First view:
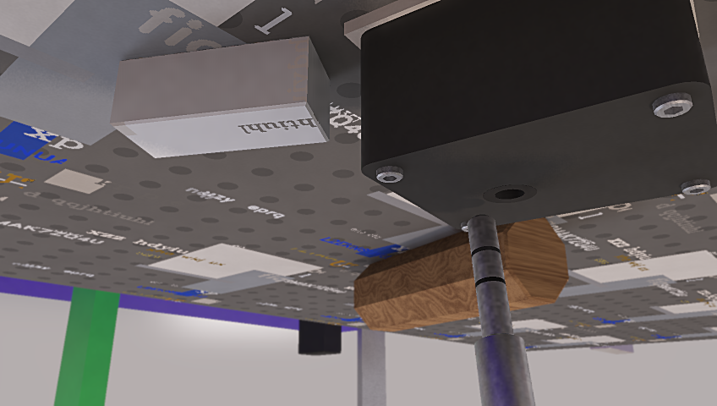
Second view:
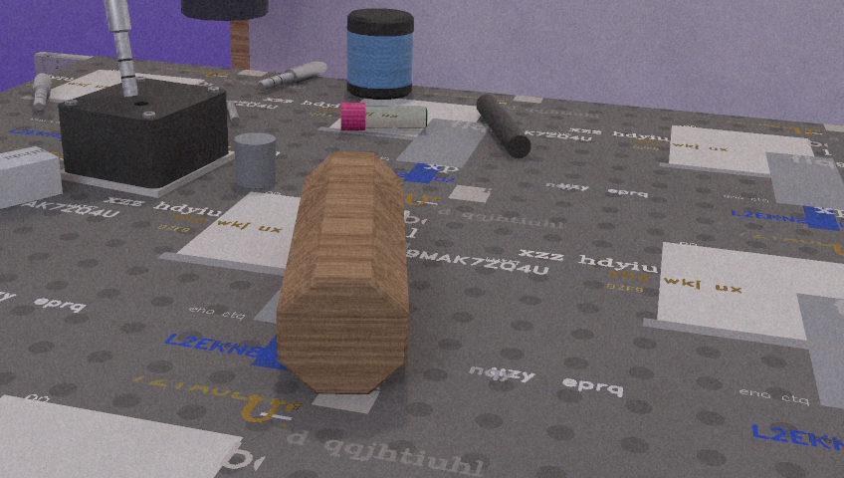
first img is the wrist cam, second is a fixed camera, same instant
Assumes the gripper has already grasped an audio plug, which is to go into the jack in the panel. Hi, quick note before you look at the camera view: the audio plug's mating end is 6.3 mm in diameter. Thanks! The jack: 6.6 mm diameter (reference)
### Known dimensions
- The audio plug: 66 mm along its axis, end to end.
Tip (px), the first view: x=480, y=219
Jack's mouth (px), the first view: x=509, y=194
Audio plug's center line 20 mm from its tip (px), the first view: x=492, y=298
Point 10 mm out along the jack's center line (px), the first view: x=513, y=236
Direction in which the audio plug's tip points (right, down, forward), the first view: [0.01, -0.81, 0.58]
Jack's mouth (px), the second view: x=141, y=103
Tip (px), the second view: x=131, y=98
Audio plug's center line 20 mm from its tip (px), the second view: x=124, y=53
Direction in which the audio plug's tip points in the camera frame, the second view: [0.12, 0.98, 0.16]
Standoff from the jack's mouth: 4.5 mm
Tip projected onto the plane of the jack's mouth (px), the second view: x=132, y=107
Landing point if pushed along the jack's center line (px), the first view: x=479, y=201
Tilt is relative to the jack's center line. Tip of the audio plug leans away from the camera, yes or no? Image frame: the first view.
Yes
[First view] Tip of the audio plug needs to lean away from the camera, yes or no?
No
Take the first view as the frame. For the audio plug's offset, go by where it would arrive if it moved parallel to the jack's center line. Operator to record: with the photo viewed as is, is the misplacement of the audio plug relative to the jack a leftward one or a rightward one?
Leftward
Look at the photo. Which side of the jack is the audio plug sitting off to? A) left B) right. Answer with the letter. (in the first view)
A
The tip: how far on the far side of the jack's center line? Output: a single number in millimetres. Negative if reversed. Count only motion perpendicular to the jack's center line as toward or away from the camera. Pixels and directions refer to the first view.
3.3
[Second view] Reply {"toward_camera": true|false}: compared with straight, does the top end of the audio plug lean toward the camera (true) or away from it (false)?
{"toward_camera": false}
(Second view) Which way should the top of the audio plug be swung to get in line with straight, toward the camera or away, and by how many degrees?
Toward the camera, 14.9°
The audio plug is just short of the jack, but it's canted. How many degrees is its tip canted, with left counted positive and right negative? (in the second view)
-5.2°
